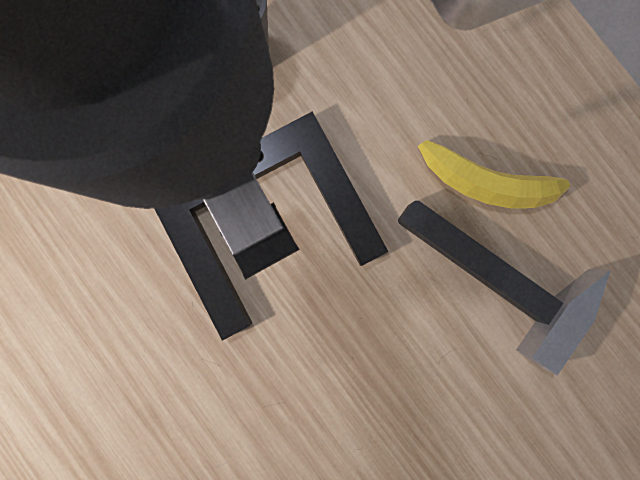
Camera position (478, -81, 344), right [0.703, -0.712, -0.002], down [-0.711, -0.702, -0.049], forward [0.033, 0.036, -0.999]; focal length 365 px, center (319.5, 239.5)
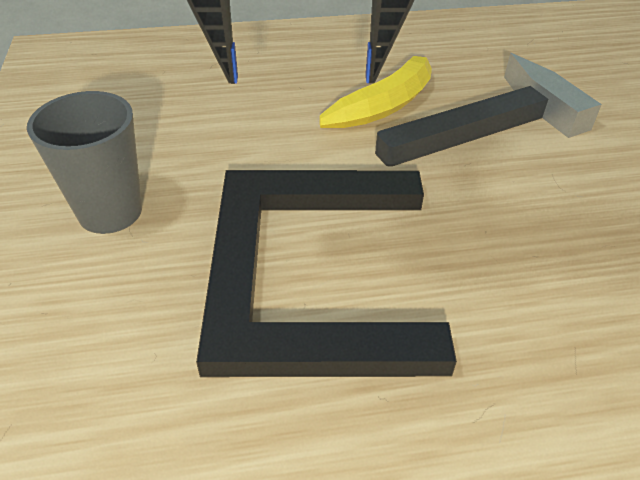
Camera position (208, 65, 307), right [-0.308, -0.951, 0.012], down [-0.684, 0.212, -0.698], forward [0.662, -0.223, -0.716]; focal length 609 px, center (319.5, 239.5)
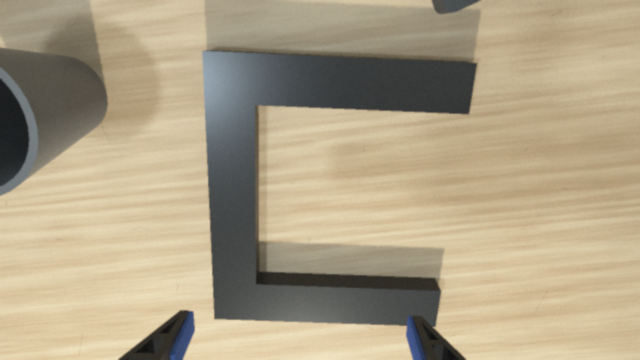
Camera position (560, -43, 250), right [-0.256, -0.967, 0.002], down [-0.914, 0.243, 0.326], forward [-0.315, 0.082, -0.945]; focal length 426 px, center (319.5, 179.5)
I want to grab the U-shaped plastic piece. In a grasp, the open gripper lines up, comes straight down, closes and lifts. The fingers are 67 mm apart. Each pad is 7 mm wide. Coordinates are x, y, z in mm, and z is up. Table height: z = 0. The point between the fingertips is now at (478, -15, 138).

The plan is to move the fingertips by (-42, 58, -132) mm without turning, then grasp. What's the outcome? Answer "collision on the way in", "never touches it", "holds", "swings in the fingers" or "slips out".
holds
